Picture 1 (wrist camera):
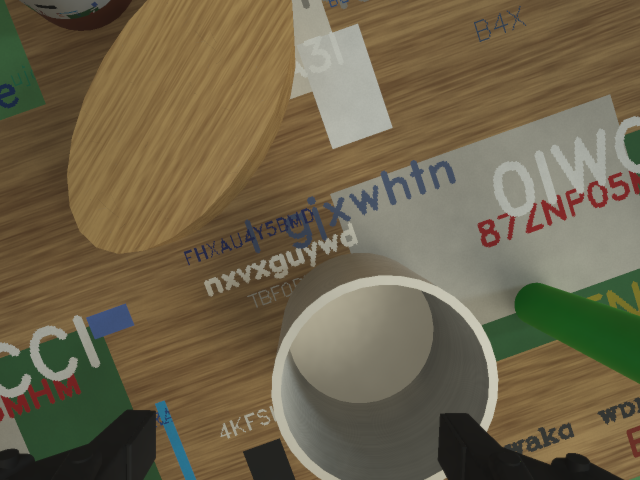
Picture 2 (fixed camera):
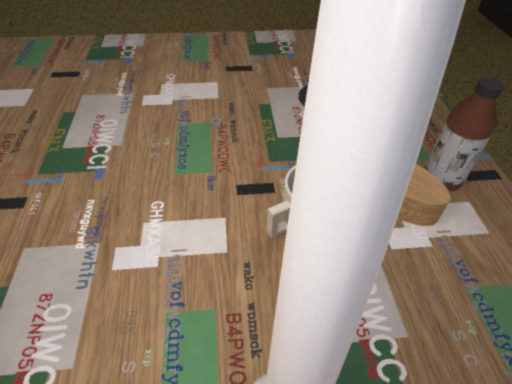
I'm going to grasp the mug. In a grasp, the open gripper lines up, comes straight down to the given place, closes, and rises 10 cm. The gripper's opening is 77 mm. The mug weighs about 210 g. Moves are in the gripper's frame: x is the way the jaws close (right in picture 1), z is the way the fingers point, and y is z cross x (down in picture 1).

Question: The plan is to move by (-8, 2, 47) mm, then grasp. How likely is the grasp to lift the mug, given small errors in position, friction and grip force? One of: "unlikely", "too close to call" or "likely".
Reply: too close to call

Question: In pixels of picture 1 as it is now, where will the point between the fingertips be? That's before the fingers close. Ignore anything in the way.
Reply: (279, 377)

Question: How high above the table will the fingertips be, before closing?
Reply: 76 mm
